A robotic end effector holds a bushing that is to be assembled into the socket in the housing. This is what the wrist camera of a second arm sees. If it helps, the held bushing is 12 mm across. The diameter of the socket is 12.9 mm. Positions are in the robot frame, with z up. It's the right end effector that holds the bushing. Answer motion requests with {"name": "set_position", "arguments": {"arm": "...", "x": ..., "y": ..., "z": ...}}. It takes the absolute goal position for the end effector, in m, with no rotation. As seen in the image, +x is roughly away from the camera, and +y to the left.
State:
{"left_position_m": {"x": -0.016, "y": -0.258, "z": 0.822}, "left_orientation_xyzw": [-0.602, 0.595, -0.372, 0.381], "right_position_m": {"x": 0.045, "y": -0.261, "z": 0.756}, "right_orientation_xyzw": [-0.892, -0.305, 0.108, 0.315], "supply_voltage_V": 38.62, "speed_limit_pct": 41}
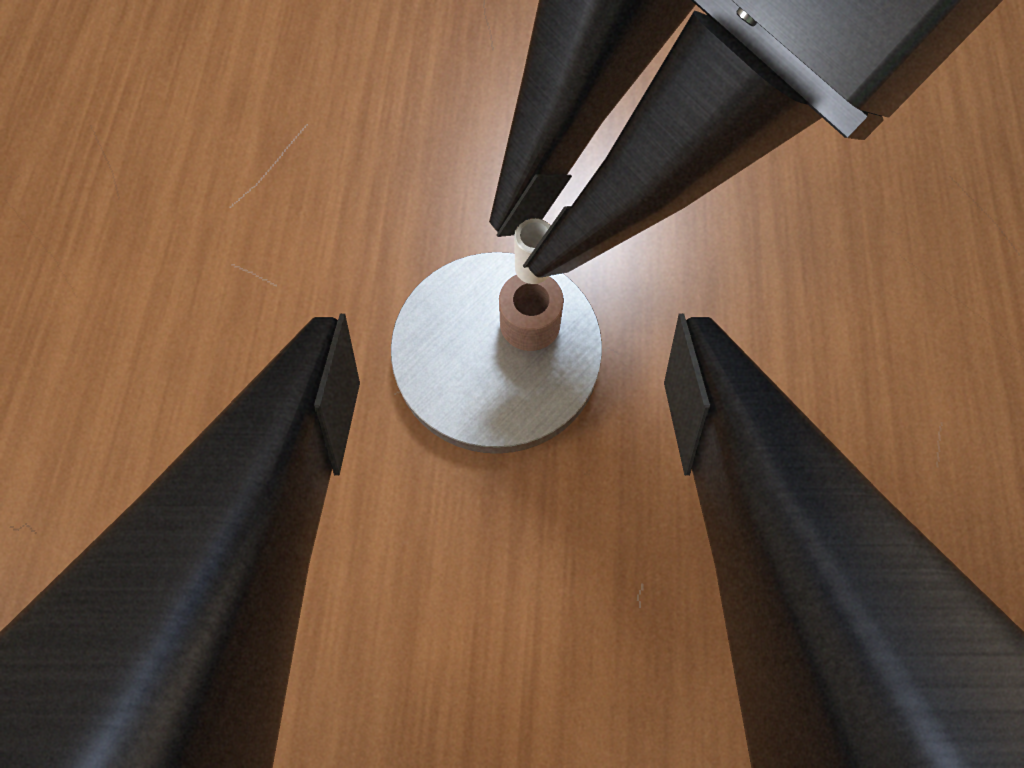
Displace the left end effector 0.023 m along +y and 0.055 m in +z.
{"name": "set_position", "arguments": {"arm": "left", "x": -0.016, "y": -0.235, "z": 0.877}}
